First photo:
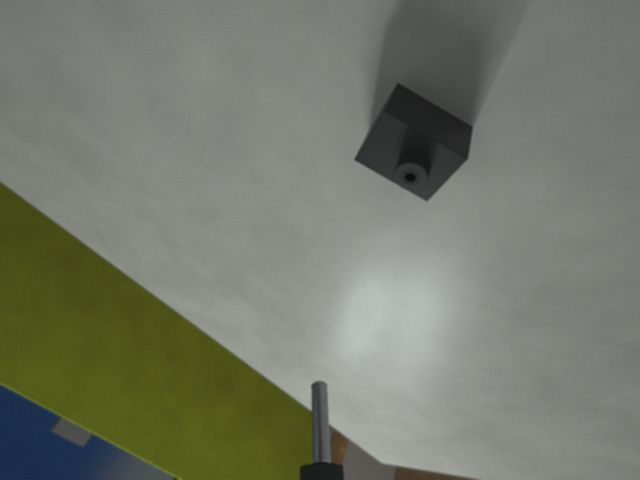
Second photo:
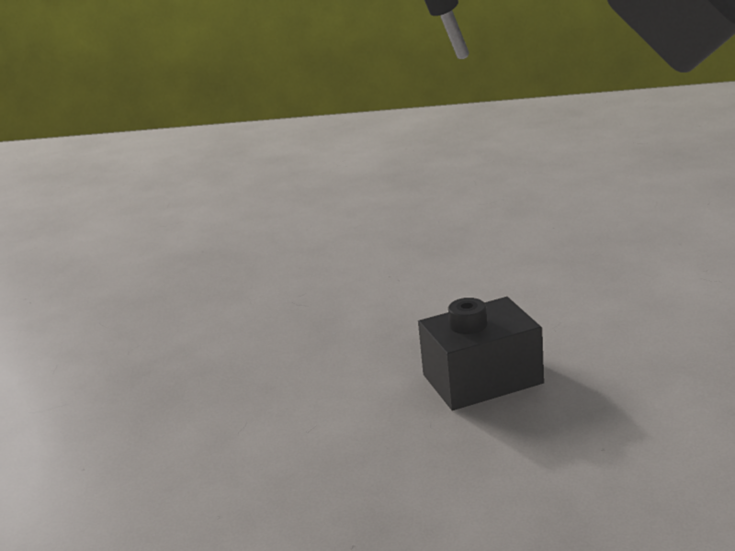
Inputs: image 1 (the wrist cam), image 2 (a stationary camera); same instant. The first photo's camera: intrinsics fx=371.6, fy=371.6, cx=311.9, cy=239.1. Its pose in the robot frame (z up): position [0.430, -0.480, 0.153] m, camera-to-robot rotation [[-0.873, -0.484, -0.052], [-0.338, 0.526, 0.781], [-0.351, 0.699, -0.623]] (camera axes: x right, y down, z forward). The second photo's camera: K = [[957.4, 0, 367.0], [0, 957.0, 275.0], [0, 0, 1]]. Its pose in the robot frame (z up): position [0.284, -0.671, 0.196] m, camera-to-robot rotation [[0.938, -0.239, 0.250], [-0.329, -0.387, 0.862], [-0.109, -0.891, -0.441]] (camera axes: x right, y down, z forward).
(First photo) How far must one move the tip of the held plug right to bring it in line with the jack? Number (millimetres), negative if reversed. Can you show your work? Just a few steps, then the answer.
Leading end at (319, 382), jack at (410, 177)
Gap along the axis ≈ 88.4 mm
Pushed straight in, it lands at (394, 172)
Its miss has a component of 15.9 px left
Scale that way ≈ 2.58 px/mm
Offset = 15.9 / 2.58 = 6.2 mm
Answer: 6.2
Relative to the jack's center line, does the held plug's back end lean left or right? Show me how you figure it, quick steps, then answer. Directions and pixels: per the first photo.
Leading end at (319, 382)
10 mm back along its center line: (320, 426)
If it were straight, that would be at (304, 423)
The difference has a component of 16.1 px right
At about 4.4 px/mm, that's 16.1 / 4.4 = 3.7 mm
Its back end leans asin(3.7 / 10) = 22° that way, so its leading end points left
Answer: Right
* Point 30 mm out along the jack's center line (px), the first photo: (393, 229)
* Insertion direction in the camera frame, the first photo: [0.35, -0.70, 0.62]
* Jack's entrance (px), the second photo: (466, 305)
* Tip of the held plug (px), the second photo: (463, 56)
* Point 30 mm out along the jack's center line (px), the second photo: (461, 229)
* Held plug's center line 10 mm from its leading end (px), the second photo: (453, 29)
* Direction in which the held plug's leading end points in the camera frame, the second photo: [0.40, 0.71, 0.59]
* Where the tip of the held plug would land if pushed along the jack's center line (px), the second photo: (479, 299)
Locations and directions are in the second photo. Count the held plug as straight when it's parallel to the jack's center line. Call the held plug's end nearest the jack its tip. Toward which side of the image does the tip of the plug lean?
Right
